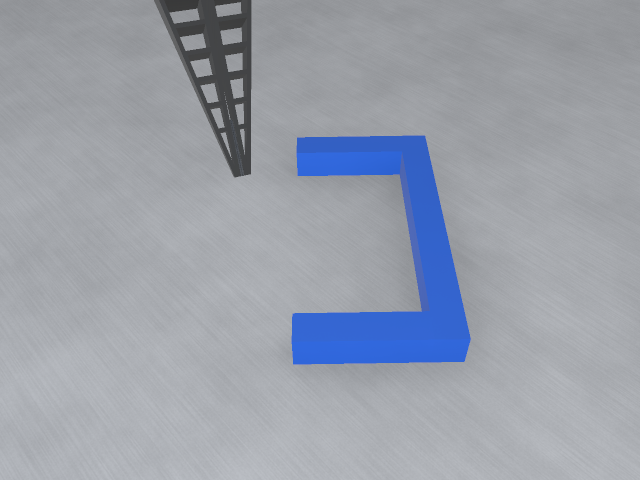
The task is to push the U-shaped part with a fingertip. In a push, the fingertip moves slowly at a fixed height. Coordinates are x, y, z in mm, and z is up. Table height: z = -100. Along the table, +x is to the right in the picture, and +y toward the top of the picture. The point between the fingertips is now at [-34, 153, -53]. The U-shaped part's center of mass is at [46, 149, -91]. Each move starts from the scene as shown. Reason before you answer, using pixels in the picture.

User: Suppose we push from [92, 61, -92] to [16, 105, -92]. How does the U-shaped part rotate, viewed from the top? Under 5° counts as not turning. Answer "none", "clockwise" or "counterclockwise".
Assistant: Center of mass: [394, 233]
Path: [514, 373] to [342, 298]
Looking along the push, its line passes 53 mm left of the center of mass.
Pushing on the left turns it clockwise.
Answer: clockwise

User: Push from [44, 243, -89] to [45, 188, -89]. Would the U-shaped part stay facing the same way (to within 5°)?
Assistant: Center of mass: [394, 233]
Path: [379, 129] to [387, 184]
The line of the push goes through the center of mass.
That leaves almost no lever to turn it.
Answer: Yes

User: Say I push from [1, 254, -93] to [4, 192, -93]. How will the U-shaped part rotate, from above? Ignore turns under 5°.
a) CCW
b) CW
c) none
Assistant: Center of mass: [394, 233]
Path: [314, 126] to [317, 186]
Looking along the push, its line passes 40 mm right of the center of mass.
Pushing on the right turns it counterclockwise.
Answer: a

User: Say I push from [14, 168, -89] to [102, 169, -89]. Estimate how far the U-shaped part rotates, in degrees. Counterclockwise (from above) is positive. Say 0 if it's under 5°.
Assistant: Center of mass: [394, 233]
Path: [336, 207] to [492, 205]
Looking along the push, its line passes 19 mm left of the center of mass.
Pushing on the left turns it clockwise.
Answer: -23

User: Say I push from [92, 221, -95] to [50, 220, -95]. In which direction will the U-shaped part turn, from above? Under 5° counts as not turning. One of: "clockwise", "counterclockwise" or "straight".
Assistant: Center of mass: [394, 233]
Path: [457, 157] to [391, 158]
Looking along the push, its line passes 71 mm right of the center of mass.
Pushing on the right turns it counterclockwise.
Answer: counterclockwise

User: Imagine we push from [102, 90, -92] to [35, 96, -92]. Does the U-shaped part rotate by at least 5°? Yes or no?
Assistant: Center of mass: [394, 233]
Path: [522, 320] to [381, 312]
Looking along the push, its line passes 54 mm left of the center of mass.
Pushing on the left turns it clockwise.
Answer: Yes
